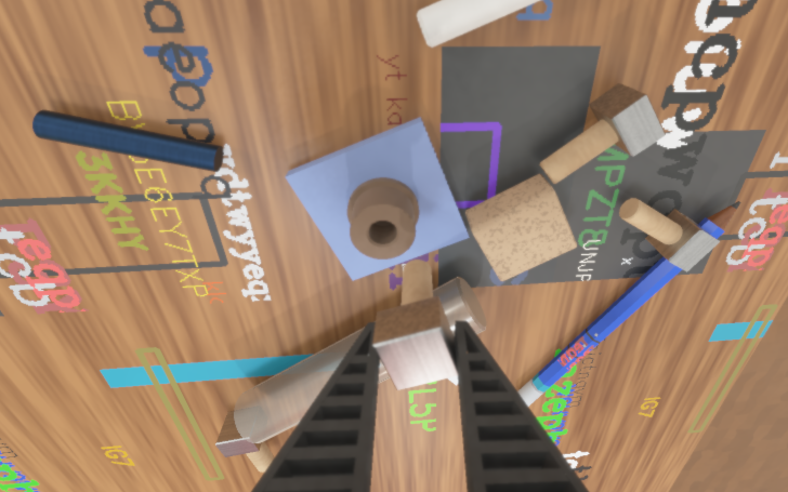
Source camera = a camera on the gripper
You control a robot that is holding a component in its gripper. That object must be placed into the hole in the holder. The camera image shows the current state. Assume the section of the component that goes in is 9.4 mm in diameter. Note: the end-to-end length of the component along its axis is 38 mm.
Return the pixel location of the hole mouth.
(382, 233)

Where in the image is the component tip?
(417, 270)

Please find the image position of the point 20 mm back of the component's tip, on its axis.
(417, 312)

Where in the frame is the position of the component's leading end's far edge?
(417, 280)

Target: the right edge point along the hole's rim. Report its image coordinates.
(397, 233)

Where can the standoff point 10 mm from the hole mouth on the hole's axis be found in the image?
(382, 251)

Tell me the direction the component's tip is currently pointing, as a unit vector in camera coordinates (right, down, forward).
[-0.04, -0.46, 0.89]

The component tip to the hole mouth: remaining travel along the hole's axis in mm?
8.6 mm

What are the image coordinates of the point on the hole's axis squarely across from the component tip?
(382, 248)

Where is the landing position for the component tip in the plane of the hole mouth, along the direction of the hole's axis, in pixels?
(415, 254)

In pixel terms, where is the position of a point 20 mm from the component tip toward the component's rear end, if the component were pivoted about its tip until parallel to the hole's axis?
(421, 314)

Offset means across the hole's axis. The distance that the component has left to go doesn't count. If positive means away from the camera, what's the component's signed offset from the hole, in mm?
+9.4 mm

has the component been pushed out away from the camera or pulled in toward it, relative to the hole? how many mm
pushed out away from the camera, 9.4 mm

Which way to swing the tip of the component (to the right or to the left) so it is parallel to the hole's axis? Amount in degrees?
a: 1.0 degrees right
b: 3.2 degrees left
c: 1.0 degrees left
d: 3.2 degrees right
b

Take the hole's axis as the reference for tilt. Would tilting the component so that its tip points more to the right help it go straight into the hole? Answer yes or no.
no

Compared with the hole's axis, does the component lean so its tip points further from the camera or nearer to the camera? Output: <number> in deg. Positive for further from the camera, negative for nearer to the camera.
2.7

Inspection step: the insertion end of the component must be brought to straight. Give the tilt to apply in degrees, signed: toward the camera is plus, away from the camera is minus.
2.7°
